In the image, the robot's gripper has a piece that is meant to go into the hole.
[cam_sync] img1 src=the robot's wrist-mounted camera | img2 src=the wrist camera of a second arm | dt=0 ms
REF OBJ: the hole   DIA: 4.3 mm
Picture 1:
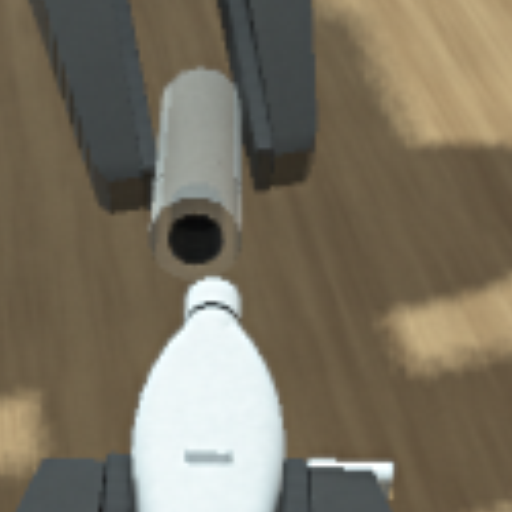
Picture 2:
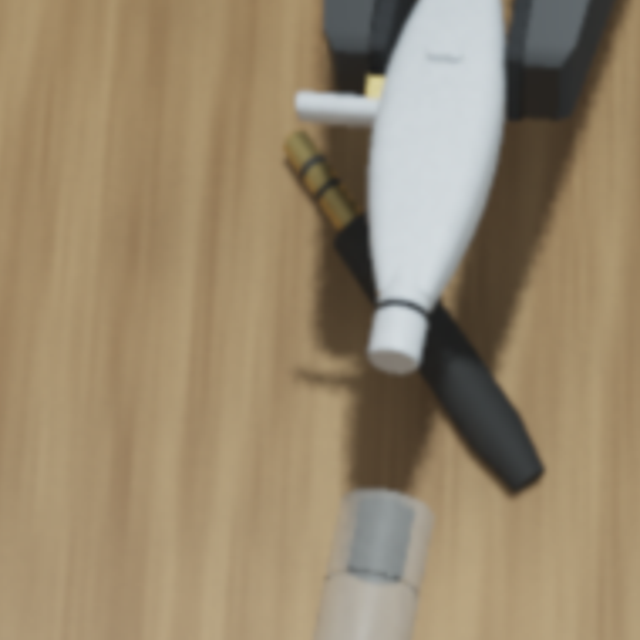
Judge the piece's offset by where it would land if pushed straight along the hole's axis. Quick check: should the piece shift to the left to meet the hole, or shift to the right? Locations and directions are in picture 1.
It should shift to the left.
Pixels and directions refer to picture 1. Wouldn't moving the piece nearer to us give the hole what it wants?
No
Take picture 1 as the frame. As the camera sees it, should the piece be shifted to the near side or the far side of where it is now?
the far side
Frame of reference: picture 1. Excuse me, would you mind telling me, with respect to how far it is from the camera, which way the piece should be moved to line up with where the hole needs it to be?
Farther from the camera
